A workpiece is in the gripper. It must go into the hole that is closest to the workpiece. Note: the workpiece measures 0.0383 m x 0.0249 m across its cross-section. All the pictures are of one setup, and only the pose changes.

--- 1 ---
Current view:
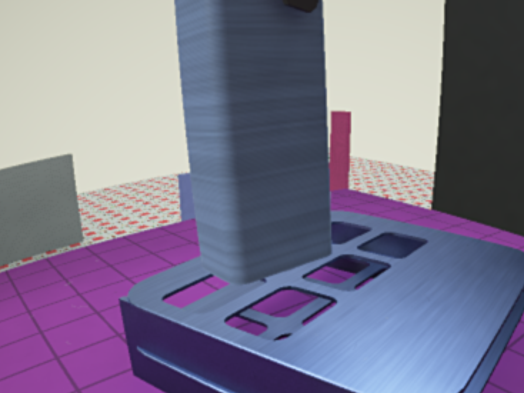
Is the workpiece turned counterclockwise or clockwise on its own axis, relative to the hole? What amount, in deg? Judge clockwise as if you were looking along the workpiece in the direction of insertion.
17° clockwise

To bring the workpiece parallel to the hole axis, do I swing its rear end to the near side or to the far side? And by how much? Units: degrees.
1° to the far side

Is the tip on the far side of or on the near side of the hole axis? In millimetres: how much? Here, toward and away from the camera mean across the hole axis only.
6 mm to the near side

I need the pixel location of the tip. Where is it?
[267, 258]

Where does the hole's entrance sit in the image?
[282, 310]

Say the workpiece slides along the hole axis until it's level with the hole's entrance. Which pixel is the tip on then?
[269, 318]

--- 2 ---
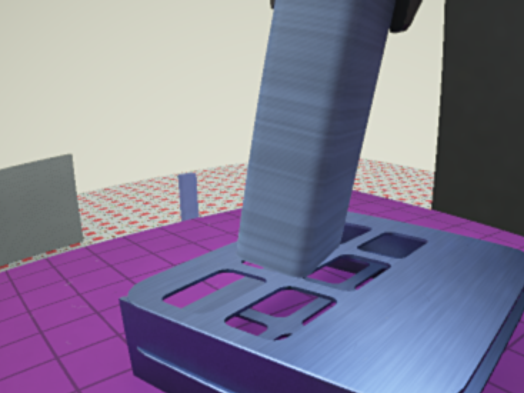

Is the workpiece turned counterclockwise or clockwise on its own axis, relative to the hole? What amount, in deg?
12° counterclockwise

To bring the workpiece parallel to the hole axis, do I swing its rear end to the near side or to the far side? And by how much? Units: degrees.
5° to the far side

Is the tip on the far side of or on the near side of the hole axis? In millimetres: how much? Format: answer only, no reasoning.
2 mm to the far side

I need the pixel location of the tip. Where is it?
[291, 248]

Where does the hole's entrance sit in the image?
[282, 310]

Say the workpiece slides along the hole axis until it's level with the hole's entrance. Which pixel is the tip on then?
[291, 307]

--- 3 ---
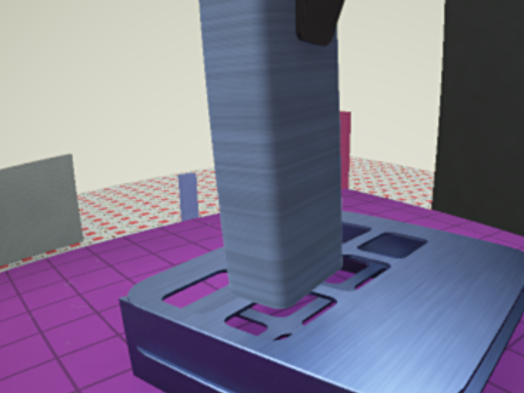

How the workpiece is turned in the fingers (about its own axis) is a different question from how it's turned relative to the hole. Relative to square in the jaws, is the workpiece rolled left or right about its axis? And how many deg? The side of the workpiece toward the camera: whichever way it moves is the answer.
5° right

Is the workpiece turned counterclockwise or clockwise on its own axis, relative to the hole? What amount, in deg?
1° counterclockwise

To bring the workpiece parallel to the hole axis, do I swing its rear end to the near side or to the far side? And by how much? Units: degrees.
5° to the far side

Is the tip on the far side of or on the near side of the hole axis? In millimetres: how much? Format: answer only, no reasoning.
1 mm to the far side

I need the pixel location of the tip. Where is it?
[288, 277]

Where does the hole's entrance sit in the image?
[282, 310]

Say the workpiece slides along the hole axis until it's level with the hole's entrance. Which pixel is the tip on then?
[288, 308]
